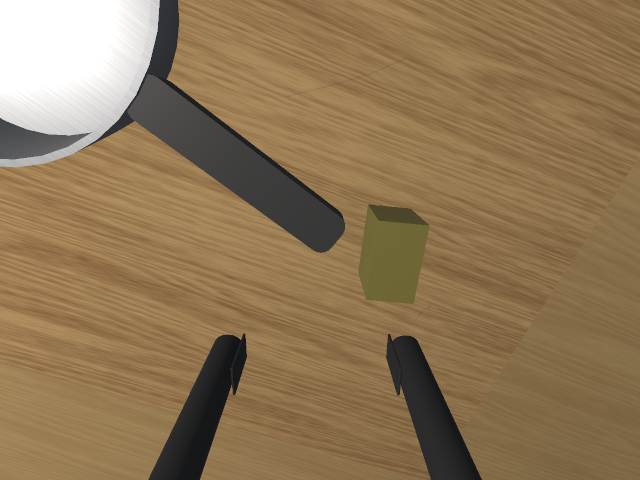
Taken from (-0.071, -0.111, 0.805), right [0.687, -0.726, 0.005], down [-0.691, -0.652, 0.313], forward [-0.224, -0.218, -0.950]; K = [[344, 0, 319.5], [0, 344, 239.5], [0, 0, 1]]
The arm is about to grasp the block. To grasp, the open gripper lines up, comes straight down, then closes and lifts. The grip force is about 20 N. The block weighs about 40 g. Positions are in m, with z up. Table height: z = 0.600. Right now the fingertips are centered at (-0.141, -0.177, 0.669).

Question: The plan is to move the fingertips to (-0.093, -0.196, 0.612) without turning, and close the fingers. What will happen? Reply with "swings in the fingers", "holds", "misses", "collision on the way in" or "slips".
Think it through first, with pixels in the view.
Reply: Open fingertips: (342, 256) and (450, 256)
Their height above the table: 0.012 m
Way in: clear.
The fingers overlap it by 0.026 m from their tips.
Width at the pads: 0.025 m
Once gripped, the pads press on it head-on.
Weight: about 40 g
Center of mass: (389, 251), 0.006 m horizontally from the middle of where it's gripped
The pads can hold that.
Answer: holds
